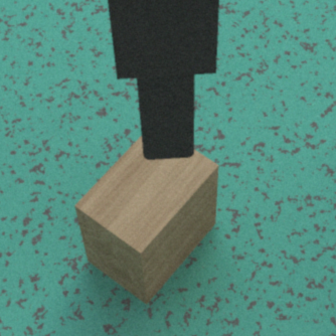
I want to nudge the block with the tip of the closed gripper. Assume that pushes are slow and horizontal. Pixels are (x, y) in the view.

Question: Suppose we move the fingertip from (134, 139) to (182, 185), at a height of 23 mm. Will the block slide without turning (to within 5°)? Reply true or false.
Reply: false
